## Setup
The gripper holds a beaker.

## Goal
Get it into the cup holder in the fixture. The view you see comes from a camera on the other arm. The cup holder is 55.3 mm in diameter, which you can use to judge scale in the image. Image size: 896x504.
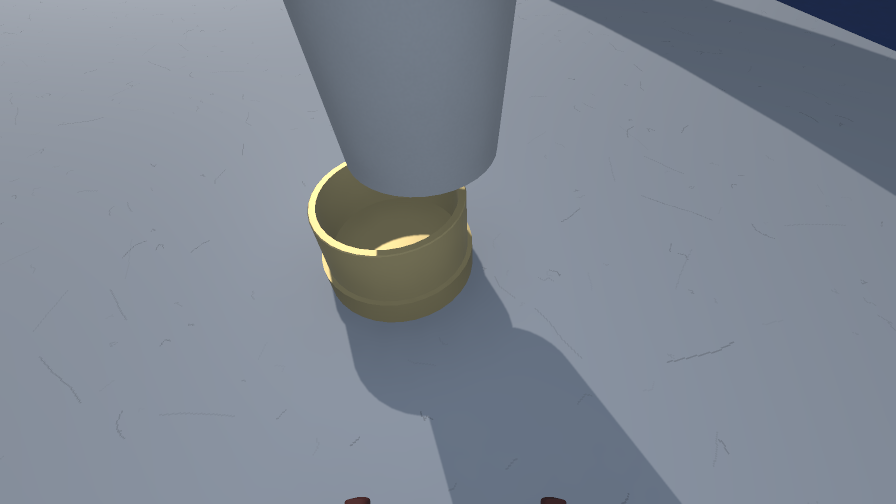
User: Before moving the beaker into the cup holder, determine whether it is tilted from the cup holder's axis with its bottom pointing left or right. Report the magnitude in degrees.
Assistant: 0°

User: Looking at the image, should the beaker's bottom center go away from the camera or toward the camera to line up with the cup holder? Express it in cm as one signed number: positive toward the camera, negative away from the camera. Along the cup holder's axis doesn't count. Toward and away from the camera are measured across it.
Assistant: -0.35
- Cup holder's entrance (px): (387, 195)
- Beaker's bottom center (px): (421, 146)
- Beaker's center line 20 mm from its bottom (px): (414, 91)
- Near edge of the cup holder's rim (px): (393, 248)
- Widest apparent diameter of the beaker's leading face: 151 px
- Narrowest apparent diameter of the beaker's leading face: 90 px
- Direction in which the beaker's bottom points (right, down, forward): [0.04, 0.65, 0.76]
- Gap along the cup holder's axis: 2.26 cm
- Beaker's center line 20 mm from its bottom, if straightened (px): (414, 91)
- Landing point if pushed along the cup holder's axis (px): (427, 195)
